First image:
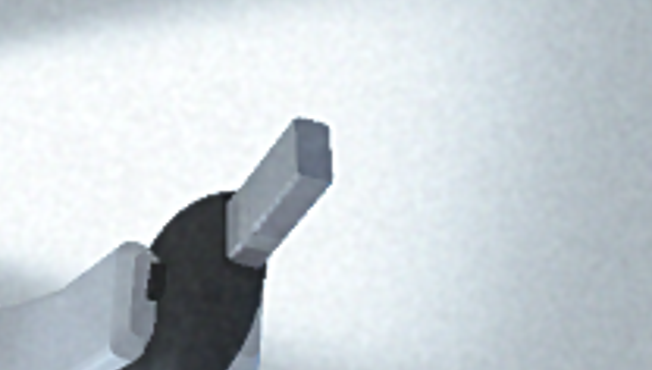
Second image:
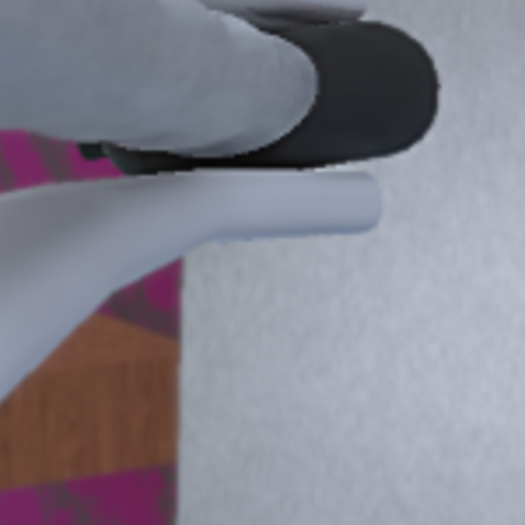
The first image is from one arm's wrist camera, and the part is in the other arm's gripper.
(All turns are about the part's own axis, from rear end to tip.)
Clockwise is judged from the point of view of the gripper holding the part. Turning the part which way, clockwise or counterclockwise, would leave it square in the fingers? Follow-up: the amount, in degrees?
Clockwise, 5°

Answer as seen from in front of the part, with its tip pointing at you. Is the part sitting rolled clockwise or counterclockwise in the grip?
Clockwise

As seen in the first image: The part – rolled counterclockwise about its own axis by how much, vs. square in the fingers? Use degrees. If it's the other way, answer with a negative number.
-5
